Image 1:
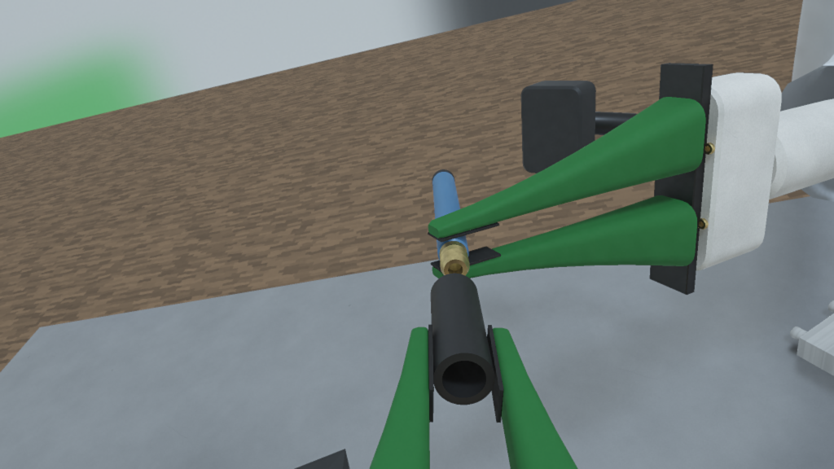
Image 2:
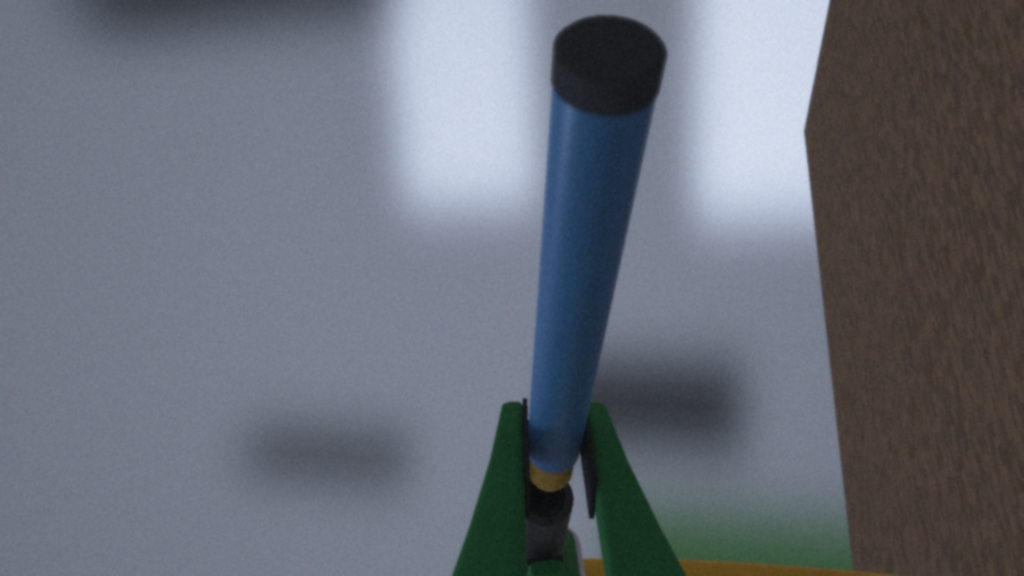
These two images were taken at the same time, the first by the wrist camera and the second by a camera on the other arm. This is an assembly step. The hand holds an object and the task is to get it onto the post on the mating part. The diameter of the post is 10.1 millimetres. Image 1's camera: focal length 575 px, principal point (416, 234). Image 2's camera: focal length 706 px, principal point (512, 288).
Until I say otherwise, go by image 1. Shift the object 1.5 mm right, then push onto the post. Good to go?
Yes. It's already straight, so go ahead.
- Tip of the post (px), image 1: (455, 270)
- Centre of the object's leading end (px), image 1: (454, 294)
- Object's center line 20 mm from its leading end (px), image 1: (457, 327)
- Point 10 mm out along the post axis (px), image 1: (457, 282)
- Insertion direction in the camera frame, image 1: [0.01, -0.36, 0.93]
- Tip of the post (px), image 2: (549, 475)
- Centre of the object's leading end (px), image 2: (544, 497)
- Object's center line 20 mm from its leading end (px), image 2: (541, 523)
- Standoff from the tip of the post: 18.1 mm
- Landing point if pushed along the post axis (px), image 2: (548, 468)
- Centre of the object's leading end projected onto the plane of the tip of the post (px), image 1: (451, 270)

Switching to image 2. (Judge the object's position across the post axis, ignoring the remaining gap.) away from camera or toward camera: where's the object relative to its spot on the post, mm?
away from camera, 1.5 mm

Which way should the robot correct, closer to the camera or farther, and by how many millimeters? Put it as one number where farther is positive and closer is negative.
-1.5 mm
